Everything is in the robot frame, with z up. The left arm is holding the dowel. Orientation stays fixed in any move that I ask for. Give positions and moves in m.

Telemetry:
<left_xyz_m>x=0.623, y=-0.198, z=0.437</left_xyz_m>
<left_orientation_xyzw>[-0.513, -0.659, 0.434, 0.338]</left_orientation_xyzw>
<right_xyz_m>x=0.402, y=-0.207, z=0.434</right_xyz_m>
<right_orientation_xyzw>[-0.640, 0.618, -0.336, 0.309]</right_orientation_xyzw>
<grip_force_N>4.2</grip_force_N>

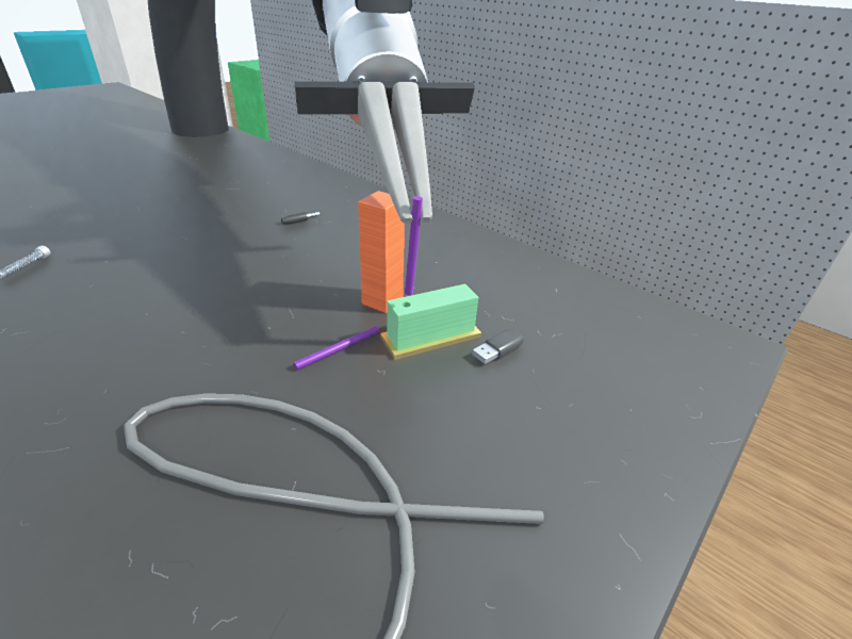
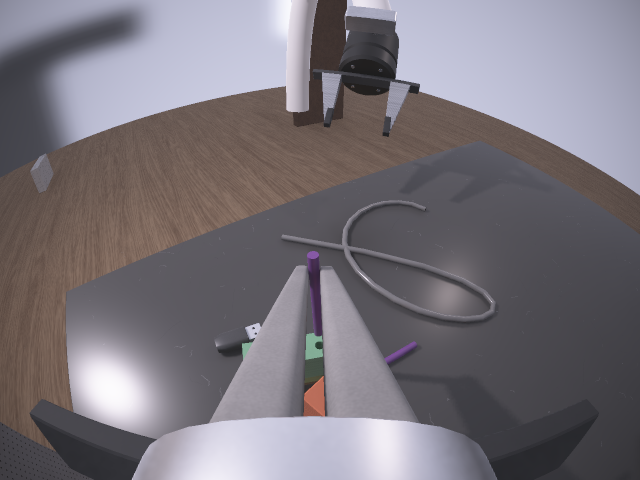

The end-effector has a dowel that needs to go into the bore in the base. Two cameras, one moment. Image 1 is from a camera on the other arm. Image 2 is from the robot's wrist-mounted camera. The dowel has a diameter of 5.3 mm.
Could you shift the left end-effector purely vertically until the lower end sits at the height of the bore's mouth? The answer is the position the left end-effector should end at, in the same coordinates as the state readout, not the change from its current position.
x=0.623, y=-0.198, z=0.427

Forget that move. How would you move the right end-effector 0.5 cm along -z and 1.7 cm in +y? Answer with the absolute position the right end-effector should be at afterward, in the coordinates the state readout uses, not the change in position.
x=0.402, y=-0.190, z=0.429
